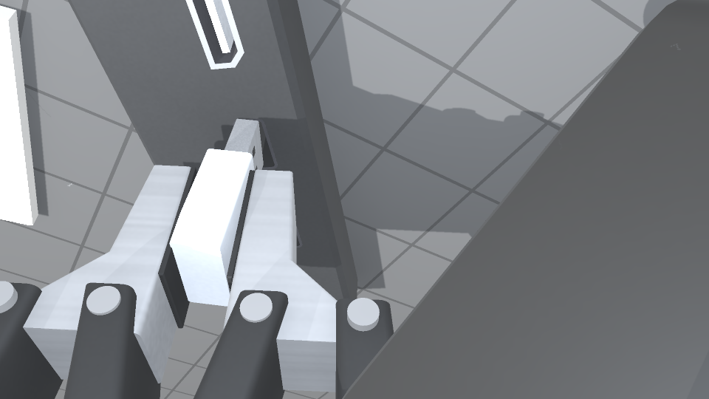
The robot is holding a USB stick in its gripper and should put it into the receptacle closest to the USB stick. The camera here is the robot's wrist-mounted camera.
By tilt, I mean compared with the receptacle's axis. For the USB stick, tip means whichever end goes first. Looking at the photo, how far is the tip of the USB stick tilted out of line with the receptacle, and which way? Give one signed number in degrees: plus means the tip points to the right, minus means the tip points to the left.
4.9°

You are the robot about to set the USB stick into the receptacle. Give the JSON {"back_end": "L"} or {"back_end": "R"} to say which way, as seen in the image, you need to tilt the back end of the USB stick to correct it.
{"back_end": "R"}

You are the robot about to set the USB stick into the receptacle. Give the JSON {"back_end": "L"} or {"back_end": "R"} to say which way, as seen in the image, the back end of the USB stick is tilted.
{"back_end": "L"}

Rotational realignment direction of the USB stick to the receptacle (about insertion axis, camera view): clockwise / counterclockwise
counterclockwise

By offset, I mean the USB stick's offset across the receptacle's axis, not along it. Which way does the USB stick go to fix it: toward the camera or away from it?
Away from the camera, 1 mm.

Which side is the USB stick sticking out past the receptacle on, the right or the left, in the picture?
left

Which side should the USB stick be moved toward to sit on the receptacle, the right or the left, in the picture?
right
